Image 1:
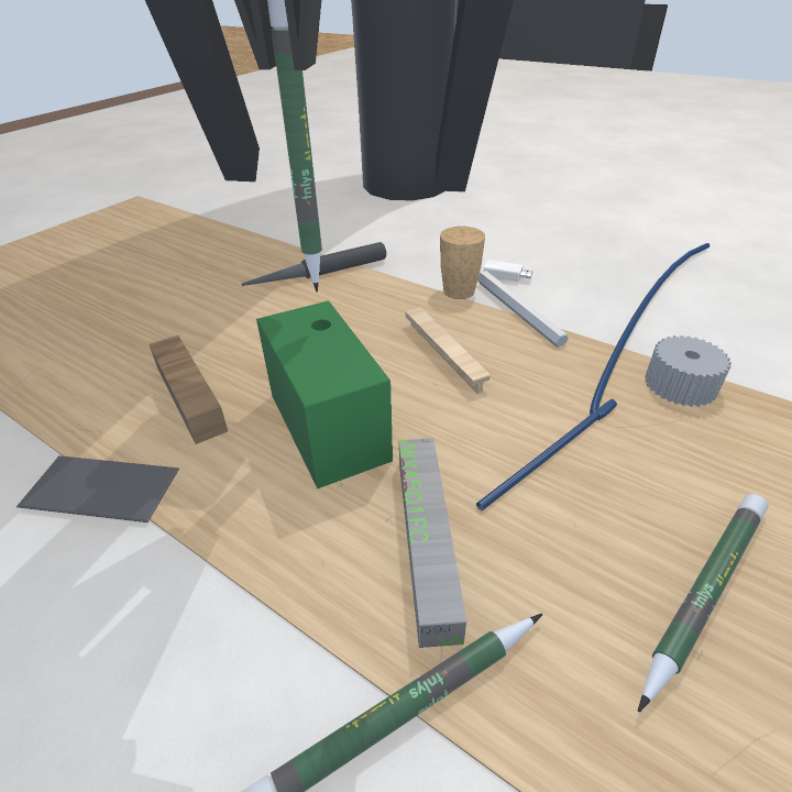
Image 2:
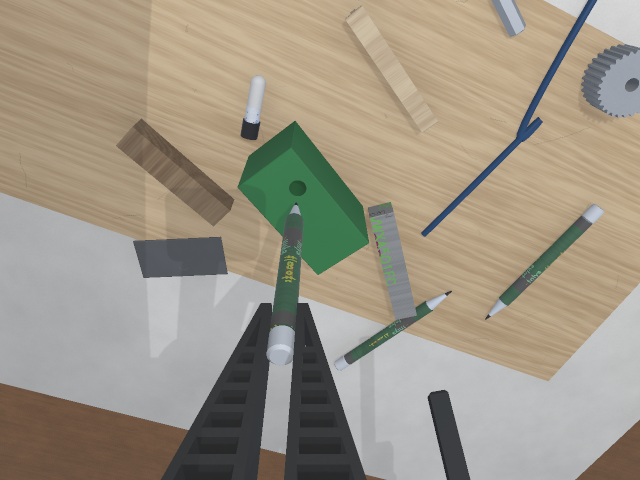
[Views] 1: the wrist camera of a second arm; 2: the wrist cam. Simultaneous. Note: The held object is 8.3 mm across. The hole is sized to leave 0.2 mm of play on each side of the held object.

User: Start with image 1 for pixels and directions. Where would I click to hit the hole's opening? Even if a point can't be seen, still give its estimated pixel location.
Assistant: (321, 325)
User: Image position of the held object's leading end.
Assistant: (316, 291)
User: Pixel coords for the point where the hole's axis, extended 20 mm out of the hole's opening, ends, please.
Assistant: (316, 284)
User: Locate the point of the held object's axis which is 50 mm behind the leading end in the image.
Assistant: (301, 168)
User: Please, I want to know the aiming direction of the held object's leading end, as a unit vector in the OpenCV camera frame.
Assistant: [0.02, 0.77, 0.64]
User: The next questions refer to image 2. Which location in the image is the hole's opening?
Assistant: (297, 188)
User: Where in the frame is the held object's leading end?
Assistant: (296, 203)
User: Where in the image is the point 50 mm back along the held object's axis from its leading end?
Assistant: (290, 259)
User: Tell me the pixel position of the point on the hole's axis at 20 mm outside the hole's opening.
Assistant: (296, 205)
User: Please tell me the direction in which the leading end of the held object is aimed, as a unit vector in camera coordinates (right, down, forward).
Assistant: [0.00, -0.50, 0.87]
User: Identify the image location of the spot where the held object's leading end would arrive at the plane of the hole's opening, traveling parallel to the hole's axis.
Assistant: (297, 188)
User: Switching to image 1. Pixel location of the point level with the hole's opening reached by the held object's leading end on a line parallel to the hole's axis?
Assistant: (320, 325)
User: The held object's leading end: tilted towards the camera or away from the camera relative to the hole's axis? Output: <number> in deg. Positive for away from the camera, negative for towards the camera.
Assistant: 0
